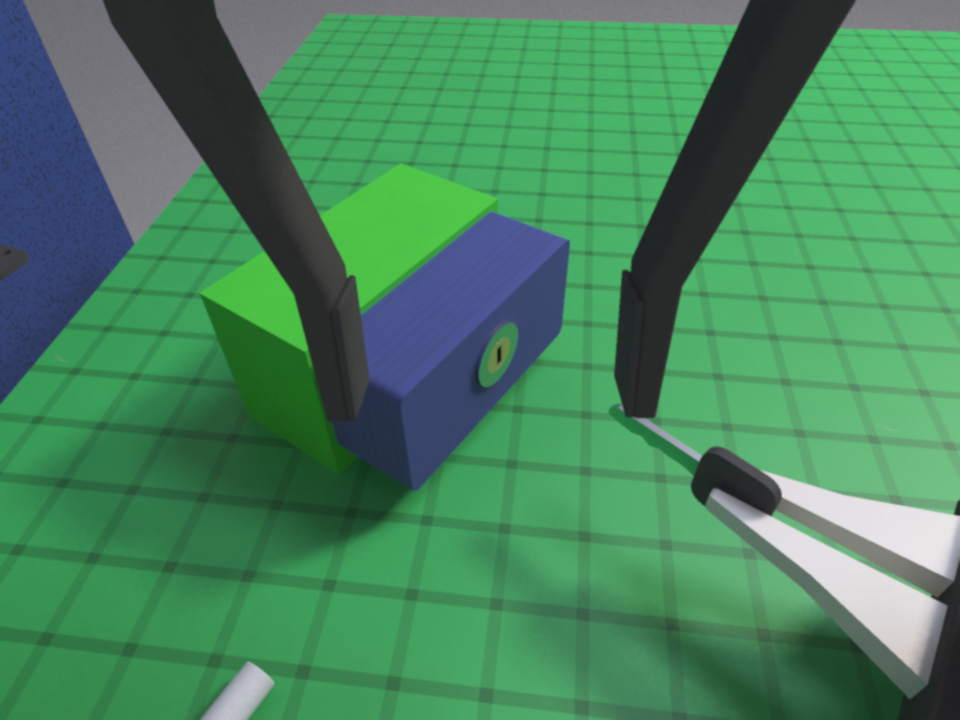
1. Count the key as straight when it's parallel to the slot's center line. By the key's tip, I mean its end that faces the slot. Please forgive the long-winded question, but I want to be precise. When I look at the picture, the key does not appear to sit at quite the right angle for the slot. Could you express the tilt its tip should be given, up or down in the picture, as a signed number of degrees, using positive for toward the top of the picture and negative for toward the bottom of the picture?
-8°

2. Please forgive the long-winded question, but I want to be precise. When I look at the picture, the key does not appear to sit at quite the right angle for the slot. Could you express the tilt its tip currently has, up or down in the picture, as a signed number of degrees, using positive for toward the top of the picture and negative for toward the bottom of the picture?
+8°

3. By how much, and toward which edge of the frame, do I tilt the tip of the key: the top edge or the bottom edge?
8° toward the bottom edge

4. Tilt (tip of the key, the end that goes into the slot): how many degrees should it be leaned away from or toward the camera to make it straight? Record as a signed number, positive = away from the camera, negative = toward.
-7°

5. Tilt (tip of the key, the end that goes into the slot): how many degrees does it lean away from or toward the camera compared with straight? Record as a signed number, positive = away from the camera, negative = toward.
7°
